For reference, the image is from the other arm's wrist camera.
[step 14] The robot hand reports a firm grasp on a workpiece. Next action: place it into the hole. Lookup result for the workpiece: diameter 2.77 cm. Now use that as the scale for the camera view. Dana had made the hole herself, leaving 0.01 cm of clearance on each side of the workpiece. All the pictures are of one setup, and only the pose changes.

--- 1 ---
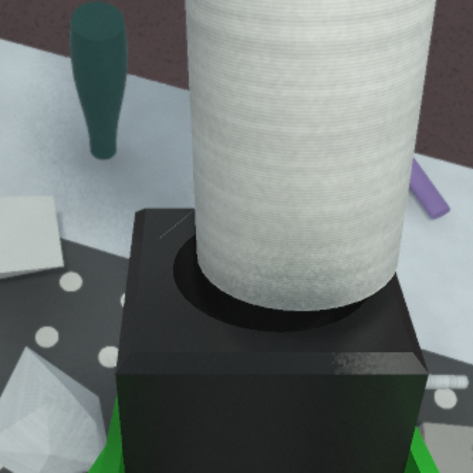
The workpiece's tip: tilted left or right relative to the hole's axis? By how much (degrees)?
2.1° right
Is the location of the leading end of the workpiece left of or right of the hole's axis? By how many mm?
3.1 mm right
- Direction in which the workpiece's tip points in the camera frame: [0.04, 0.77, 0.63]

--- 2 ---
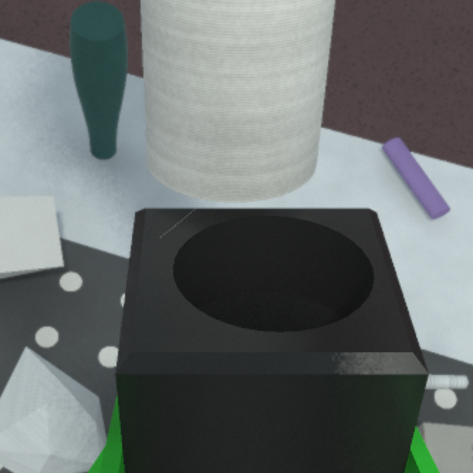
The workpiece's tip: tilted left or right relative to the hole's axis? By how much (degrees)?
0.5° left
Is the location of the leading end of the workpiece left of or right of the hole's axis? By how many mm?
7.0 mm left
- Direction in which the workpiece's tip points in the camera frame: [-0.01, 0.76, 0.65]

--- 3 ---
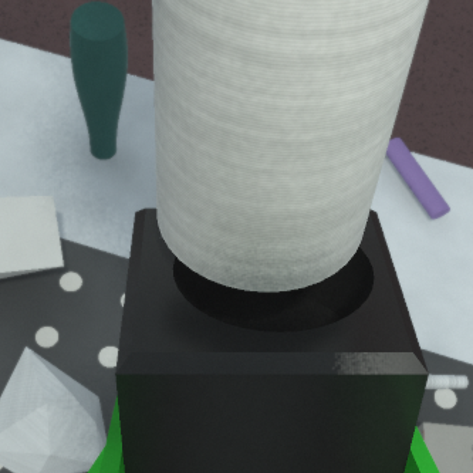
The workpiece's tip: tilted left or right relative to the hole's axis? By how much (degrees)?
3.1° left
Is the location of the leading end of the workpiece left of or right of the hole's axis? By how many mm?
2.2 mm left
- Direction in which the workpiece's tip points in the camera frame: [-0.03, 0.59, 0.81]

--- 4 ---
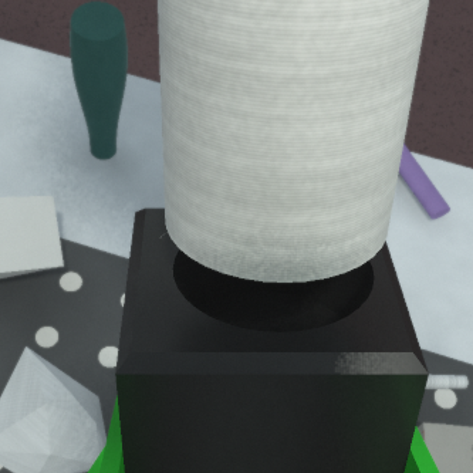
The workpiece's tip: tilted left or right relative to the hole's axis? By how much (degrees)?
0.0°
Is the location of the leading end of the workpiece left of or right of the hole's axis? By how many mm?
0.1 mm left
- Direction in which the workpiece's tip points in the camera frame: [0.00, 0.76, 0.65]

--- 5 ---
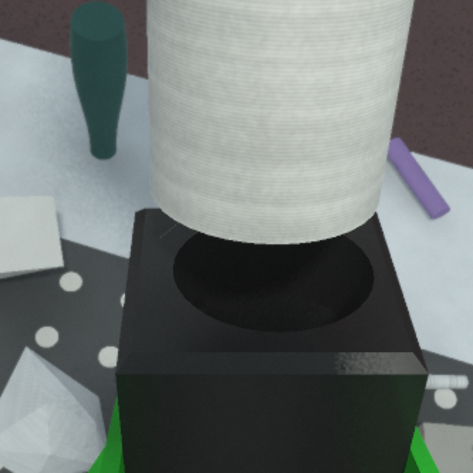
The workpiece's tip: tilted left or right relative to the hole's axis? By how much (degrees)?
0.9° left
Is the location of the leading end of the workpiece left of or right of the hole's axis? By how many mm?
1.8 mm left
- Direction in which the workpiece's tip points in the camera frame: [-0.02, 0.80, 0.60]

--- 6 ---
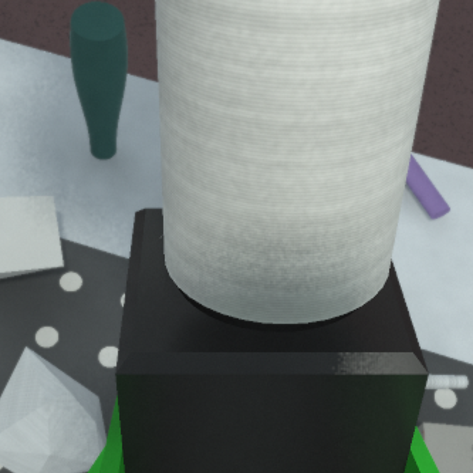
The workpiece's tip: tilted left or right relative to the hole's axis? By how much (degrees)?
0.0°
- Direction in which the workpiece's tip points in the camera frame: [0.00, 0.76, 0.65]

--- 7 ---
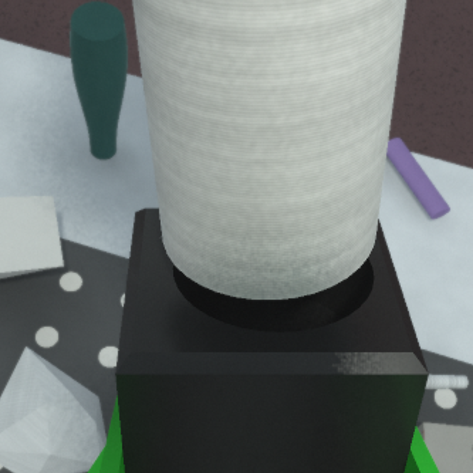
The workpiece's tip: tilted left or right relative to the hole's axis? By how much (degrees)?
2.8° right
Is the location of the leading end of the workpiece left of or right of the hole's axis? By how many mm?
1.0 mm left
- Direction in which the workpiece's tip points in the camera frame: [0.06, 0.68, 0.73]

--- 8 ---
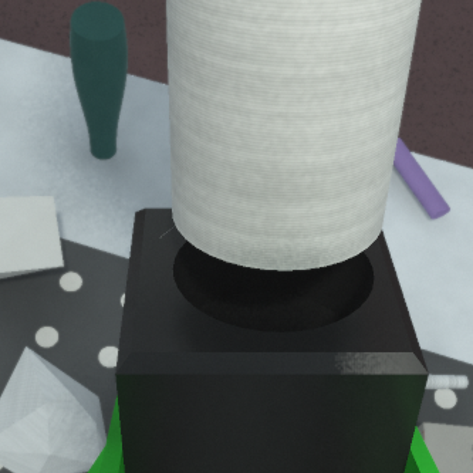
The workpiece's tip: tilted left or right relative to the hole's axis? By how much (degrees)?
0.0°
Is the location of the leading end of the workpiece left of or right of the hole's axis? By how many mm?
0.0 mm
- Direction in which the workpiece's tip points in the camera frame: [0.00, 0.76, 0.65]
